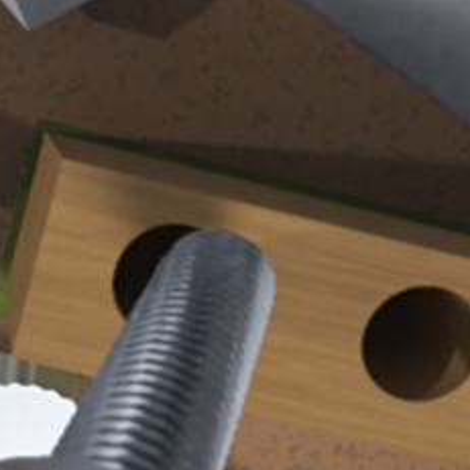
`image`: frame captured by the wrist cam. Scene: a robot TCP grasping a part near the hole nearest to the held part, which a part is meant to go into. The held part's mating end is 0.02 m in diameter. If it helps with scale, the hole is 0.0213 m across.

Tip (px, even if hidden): (216,281)
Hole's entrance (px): (172,283)
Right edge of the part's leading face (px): (271,288)
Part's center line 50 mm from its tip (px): (160,410)
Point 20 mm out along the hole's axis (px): (190,307)
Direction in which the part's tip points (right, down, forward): [0.34, -0.37, 0.86]
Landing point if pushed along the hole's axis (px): (207,272)
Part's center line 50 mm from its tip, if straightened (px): (287,355)

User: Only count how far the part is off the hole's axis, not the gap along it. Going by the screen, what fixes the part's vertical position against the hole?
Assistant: Bring it lower

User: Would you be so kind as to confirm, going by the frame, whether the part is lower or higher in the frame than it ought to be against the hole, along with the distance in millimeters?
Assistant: Higher, 1.9 mm

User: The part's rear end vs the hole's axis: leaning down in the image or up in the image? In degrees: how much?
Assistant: Down, 10°

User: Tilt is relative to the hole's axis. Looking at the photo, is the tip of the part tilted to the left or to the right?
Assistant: To the right.
